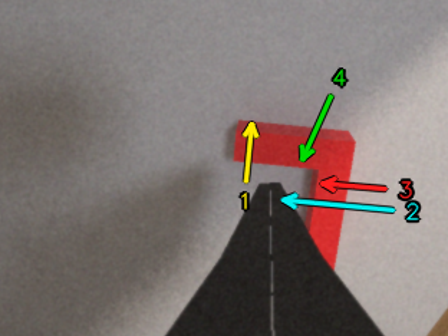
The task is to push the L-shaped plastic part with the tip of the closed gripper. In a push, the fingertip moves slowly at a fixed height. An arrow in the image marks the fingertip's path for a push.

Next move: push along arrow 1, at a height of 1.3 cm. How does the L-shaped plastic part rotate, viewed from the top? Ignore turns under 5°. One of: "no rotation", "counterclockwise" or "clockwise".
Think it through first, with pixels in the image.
The push goes from [246, 181] to [251, 124].
In the image, it goes mostly up.
The center of mass is at [309, 180].
The push's line passes left of the center of mass.
Pushing up, left of the center of mass, turns it clockwise.
Answer: clockwise
